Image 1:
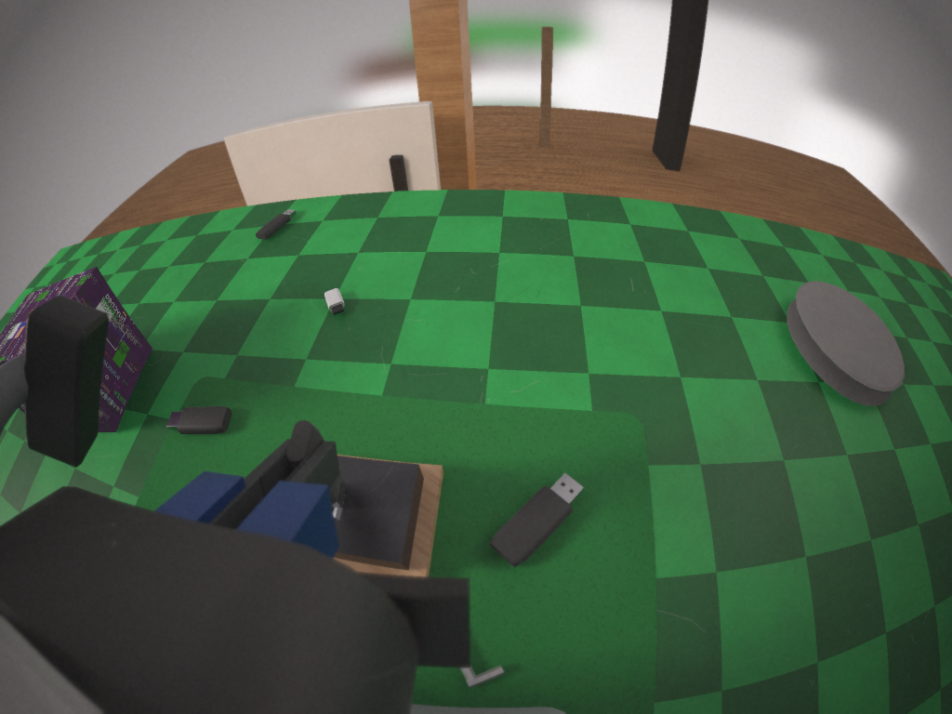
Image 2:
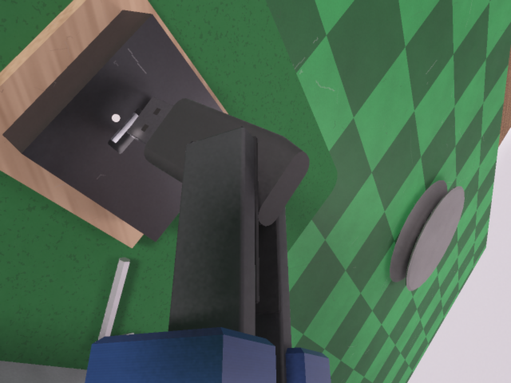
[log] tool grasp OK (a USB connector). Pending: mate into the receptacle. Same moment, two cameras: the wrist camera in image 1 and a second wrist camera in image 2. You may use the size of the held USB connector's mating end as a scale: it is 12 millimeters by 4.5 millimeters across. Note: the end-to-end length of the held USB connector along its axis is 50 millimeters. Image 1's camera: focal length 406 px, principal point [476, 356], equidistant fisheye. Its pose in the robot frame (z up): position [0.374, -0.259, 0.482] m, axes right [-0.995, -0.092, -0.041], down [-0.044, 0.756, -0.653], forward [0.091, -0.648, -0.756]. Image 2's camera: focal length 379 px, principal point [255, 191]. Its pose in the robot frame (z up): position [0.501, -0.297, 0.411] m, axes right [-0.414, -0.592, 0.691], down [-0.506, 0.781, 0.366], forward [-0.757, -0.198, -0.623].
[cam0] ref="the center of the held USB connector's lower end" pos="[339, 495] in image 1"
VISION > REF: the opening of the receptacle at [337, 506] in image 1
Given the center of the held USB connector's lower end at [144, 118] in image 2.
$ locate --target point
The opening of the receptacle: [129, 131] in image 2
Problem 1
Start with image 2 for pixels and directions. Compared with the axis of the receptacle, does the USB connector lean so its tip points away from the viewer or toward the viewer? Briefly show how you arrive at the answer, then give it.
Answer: If it were straight, the USB connector would be seen about 32° from end-on
It's seen about 35° from end-on
Its tail end leans 35 - 32 = 3° away from the viewer, so its tip points toward the viewer
=> Toward

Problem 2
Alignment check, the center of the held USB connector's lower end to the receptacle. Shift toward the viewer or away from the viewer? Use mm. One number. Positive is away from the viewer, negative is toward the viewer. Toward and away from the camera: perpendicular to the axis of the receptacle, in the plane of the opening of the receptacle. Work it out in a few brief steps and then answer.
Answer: Image 2: tip at [144, 118], receptacle at [129, 131]
Image 1: tip at [339, 495], receptacle at [337, 506]
Let g be the gap along the axis, d the offset away from image 2's camera, and s the offset downward in image 2
s ≈ -4.9 mm
In image 2 it looks 1.9 mm out along the axis: 0.52 g + 0.85 d + 0.04 s = 1.9
In image 1 it looks 3.0 mm out along the axis: 0.47 g - 0.56 d - 0.68 s = 3.0
Solving: g = 1.3 mm, d = 1.7 mm
=> -1.7
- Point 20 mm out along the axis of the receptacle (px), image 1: [321, 489]
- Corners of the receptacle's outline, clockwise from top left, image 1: [335, 493], [346, 494], [339, 520], [328, 519]
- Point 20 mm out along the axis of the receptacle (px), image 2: [170, 153]
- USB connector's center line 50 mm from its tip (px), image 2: [284, 188]
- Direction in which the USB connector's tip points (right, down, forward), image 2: [-0.71, -0.38, 0.59]
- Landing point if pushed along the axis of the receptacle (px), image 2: [142, 117]
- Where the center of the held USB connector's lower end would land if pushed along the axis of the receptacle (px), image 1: [340, 496]

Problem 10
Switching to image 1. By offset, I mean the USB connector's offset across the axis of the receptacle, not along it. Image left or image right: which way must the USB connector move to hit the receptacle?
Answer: Image left

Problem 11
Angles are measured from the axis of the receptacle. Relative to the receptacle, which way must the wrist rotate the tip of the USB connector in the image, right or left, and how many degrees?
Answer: Right, 2 degrees
